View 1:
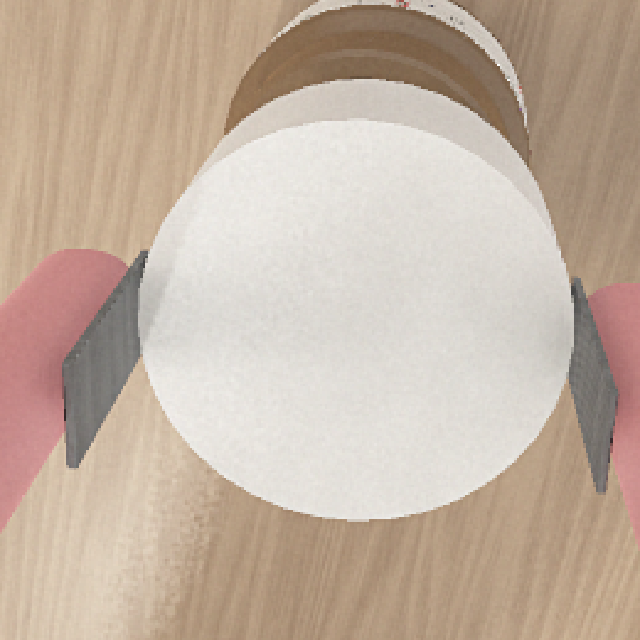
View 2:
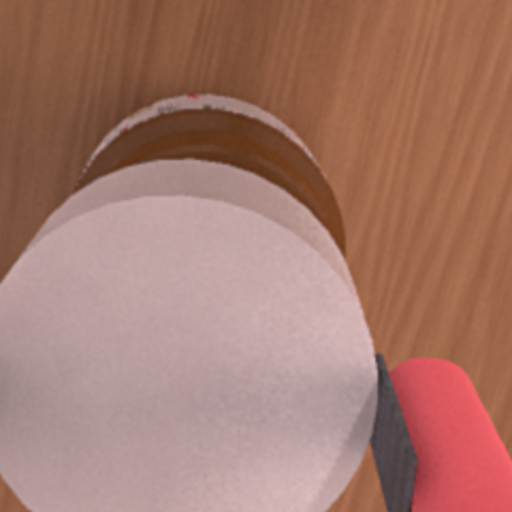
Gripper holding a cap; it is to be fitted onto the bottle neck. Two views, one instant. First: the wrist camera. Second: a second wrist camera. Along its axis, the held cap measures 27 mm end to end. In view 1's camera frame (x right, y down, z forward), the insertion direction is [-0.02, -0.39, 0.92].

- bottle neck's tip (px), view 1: [366, 197]
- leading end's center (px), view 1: [369, 265]
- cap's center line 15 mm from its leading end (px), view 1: [364, 301]
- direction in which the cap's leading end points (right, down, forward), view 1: [-0.07, -0.37, 0.93]
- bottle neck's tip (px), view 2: [207, 282]
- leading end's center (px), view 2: [187, 333]
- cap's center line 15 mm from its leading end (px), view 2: [182, 365]
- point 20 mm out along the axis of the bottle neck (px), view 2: [208, 313]
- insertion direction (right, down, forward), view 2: [-0.11, -0.35, 0.93]
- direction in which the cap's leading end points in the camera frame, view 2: [-0.07, -0.37, 0.93]
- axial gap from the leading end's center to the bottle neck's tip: 32.4 mm
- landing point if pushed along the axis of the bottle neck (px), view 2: [188, 280]
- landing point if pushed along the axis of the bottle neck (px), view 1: [386, 200]
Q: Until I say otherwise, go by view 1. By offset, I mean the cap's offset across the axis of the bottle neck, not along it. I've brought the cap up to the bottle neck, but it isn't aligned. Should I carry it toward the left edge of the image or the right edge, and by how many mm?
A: The left edge, 3.5 mm
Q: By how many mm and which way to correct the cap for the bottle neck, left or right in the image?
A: 3.5 mm left
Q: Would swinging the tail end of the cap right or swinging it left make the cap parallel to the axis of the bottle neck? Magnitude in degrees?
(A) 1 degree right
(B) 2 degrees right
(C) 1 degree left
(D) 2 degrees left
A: D
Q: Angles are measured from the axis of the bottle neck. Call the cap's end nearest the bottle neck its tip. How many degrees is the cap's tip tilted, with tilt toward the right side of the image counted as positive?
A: -2°
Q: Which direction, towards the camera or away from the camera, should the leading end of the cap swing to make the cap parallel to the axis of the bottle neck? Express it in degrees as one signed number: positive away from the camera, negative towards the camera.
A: -2
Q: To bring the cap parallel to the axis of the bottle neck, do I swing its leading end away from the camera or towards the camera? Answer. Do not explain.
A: towards
